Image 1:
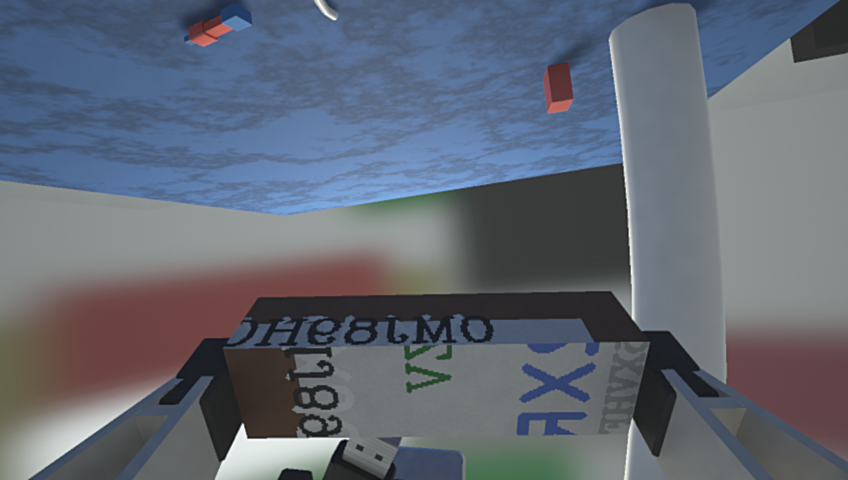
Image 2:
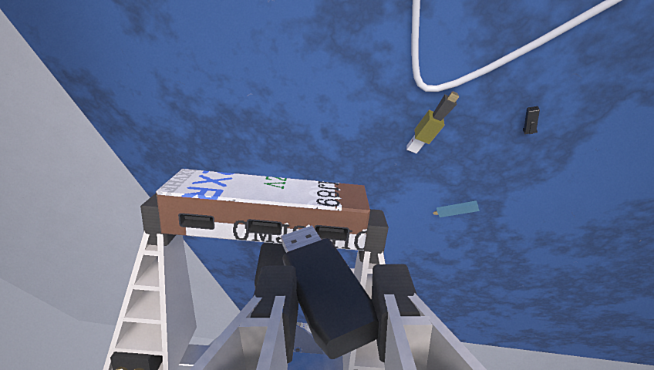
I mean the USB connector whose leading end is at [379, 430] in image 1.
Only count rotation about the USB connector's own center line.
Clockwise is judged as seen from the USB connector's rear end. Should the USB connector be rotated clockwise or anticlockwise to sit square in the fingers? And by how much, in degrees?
Clockwise, 7 degrees
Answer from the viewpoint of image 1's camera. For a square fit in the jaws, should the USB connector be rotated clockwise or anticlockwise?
Anticlockwise
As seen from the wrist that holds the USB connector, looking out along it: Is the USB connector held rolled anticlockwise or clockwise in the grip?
Anticlockwise
